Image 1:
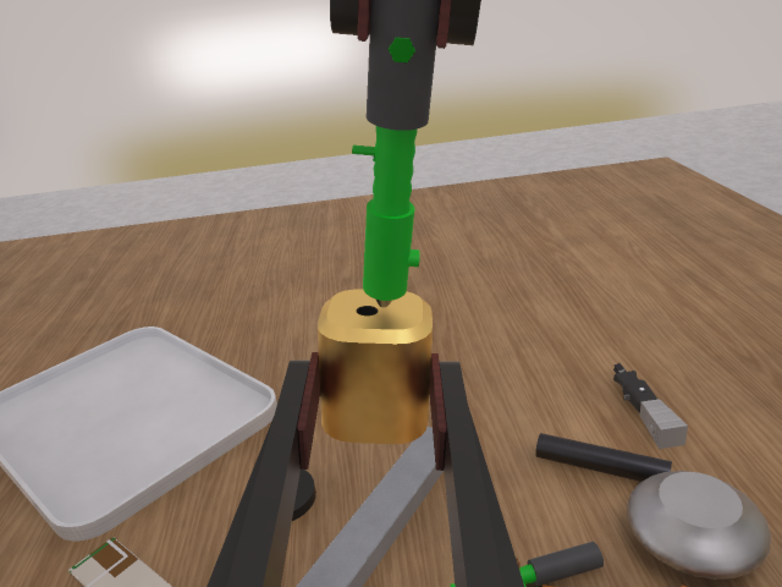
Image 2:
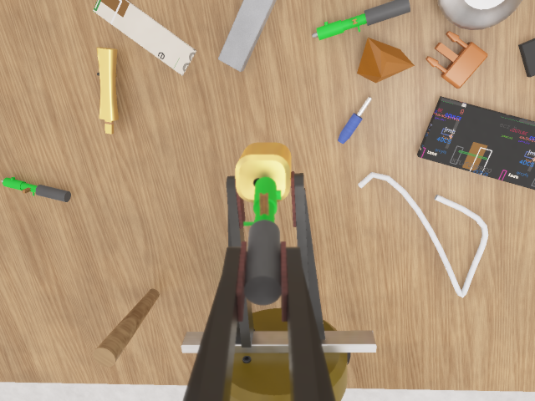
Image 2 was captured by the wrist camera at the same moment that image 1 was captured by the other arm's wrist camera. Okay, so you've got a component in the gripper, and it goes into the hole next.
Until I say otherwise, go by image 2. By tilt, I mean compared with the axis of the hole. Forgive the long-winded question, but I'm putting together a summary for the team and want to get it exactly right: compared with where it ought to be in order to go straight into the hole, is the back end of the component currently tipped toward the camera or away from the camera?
Away
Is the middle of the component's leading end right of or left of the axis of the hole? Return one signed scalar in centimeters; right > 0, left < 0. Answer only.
0.32
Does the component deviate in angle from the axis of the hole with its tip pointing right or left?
Left
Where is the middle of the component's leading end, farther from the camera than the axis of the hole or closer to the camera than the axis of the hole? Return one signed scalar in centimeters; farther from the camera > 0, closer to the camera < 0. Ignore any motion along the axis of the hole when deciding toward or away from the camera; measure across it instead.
-0.20
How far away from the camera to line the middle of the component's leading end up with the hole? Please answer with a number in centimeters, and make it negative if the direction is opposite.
0.20
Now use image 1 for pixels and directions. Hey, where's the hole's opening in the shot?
[367, 310]
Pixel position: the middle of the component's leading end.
[383, 304]
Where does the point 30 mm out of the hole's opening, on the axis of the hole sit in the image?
[366, 179]
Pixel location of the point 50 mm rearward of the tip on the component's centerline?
[400, 78]
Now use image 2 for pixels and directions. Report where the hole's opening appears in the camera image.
[258, 183]
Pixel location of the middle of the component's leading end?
[265, 182]
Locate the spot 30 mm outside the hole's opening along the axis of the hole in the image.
[251, 205]
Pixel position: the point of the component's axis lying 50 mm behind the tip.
[264, 244]
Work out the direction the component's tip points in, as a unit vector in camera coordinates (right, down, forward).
[0.01, -0.48, 0.88]
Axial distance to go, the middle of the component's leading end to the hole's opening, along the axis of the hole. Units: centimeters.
0.12 cm
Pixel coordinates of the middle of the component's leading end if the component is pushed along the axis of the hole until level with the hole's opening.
[266, 181]
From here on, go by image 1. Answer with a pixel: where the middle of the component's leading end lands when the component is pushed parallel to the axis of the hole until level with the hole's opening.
[383, 309]
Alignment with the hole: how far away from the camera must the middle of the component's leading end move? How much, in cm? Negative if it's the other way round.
-0.07
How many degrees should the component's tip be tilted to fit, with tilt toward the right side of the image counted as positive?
3°
